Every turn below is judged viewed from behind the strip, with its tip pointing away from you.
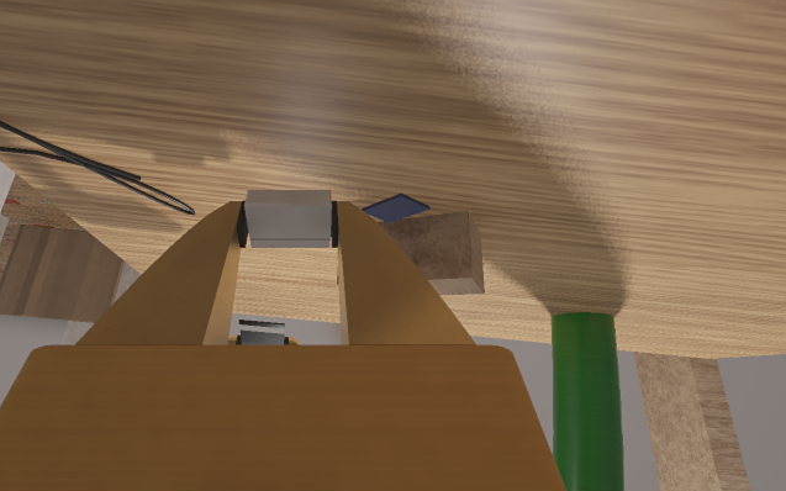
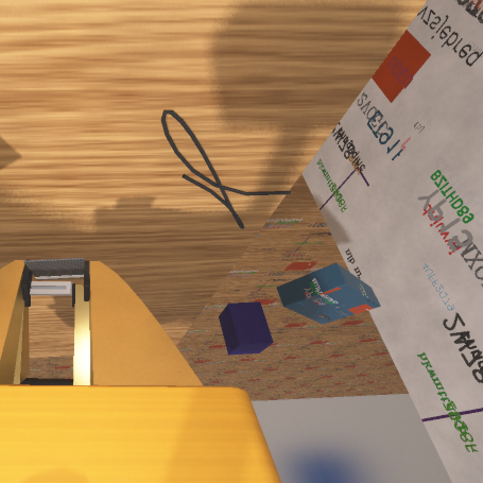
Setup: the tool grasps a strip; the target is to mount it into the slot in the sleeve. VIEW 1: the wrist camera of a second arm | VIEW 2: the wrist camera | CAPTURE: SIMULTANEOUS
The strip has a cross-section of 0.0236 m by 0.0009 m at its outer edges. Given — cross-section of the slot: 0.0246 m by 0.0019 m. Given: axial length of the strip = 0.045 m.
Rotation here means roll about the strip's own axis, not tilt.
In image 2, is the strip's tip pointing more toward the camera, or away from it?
away

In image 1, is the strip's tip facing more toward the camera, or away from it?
toward
